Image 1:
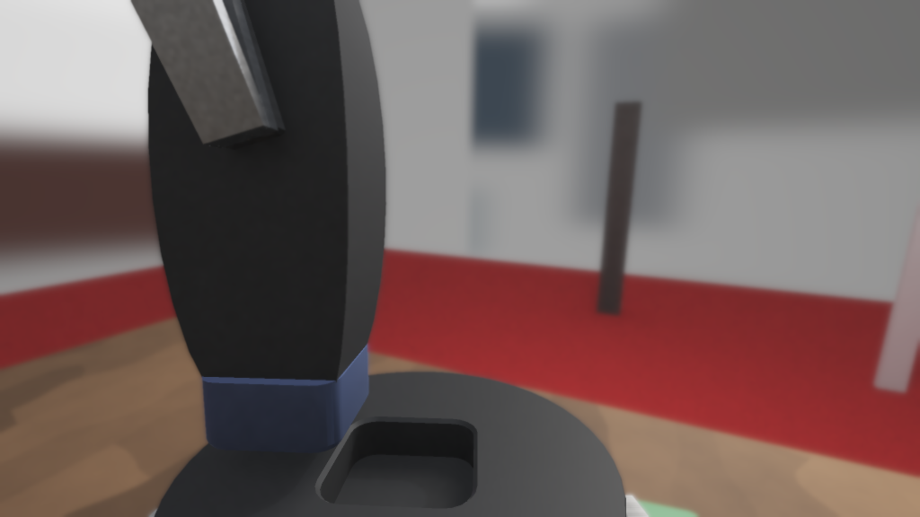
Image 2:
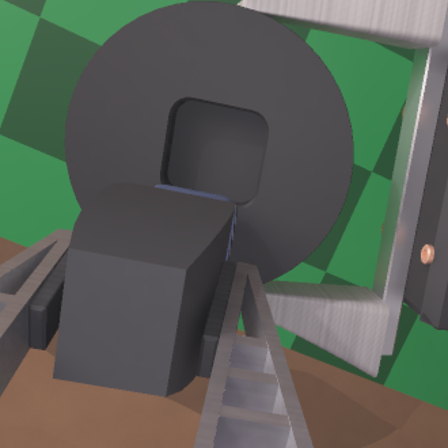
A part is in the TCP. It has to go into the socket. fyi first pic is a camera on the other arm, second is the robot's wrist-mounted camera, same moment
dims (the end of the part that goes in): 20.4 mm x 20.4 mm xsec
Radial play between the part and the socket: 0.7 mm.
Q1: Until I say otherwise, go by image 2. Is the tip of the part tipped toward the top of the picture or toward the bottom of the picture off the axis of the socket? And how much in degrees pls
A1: 0°

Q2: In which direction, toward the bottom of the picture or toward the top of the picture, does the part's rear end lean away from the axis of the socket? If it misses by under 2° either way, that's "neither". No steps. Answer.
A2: neither
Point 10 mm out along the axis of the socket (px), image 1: (404, 394)
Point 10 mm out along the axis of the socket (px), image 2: (209, 157)
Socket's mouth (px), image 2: (214, 154)
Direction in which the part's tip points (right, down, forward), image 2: [-0.06, -0.25, 0.97]
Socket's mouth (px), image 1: (405, 454)
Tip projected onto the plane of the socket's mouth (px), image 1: (297, 441)

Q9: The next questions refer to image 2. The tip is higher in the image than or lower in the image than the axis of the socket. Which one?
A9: Lower

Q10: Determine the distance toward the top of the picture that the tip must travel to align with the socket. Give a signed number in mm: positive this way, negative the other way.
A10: +17.7
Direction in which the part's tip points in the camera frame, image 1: [-0.01, 0.99, 0.12]
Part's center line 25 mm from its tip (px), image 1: (290, 268)

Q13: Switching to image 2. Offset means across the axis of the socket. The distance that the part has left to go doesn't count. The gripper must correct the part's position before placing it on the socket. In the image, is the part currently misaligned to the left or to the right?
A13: To the left

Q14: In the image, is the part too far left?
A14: Yes
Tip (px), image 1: (296, 417)
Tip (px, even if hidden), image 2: (188, 233)
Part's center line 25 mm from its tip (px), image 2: (171, 255)
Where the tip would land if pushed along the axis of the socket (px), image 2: (191, 230)
